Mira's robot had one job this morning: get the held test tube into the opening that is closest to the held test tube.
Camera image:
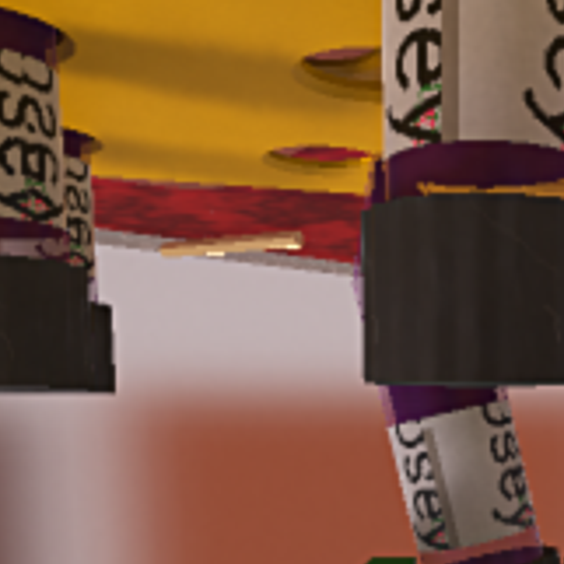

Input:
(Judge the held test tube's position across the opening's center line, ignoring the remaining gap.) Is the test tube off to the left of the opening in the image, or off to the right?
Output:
It's off to the right.
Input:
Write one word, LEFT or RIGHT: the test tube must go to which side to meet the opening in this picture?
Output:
LEFT
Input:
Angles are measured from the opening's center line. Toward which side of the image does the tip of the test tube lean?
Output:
Left
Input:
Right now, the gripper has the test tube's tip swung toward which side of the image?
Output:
Left
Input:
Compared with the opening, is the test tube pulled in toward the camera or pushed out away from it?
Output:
Pushed out
